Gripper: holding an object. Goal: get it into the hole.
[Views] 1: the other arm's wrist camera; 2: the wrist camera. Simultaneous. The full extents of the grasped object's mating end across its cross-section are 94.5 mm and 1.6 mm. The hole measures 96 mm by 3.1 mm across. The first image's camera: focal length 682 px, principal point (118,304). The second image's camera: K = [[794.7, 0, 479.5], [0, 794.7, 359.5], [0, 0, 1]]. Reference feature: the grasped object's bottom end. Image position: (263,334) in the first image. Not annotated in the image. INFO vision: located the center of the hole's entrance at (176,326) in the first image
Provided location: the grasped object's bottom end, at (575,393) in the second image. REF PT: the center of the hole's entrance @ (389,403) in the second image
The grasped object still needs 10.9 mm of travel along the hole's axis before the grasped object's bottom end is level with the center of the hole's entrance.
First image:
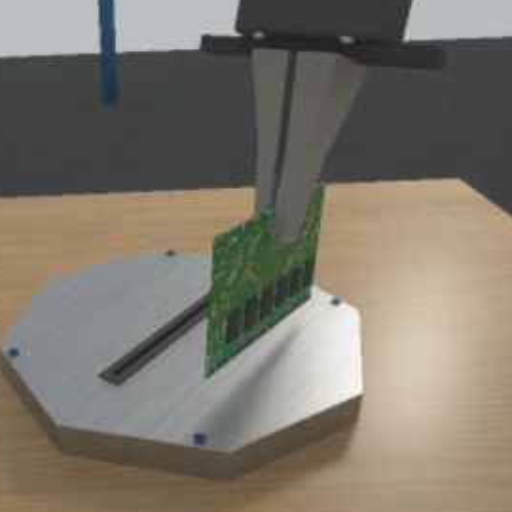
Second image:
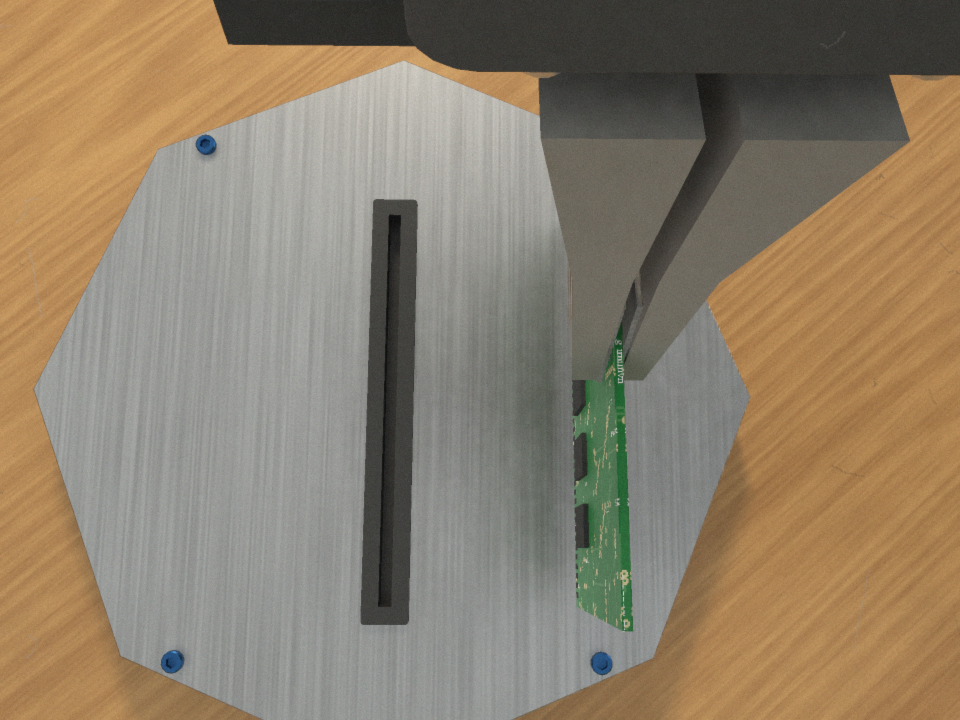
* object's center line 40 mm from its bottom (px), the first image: (272,247)
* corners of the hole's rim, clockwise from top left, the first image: (112,372), (224,287), (229,288), (118,374)
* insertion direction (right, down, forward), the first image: [0.03, 0.87, 0.49]
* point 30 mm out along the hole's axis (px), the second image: (377,389)
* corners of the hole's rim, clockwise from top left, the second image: (388,218), (400,218), (391,602), (378,602)
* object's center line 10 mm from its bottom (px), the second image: (580,384)
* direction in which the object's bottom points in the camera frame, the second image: [0.00, 0.24, 0.97]
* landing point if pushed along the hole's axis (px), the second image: (569,398)
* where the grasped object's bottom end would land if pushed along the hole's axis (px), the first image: (261,355)
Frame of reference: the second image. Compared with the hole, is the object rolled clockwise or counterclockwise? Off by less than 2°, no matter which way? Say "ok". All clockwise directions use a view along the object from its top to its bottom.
ok
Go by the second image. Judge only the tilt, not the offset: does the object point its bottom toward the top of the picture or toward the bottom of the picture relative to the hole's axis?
down
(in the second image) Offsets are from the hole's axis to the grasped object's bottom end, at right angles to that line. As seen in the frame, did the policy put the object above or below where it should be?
Above
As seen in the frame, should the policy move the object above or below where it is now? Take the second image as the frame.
Below
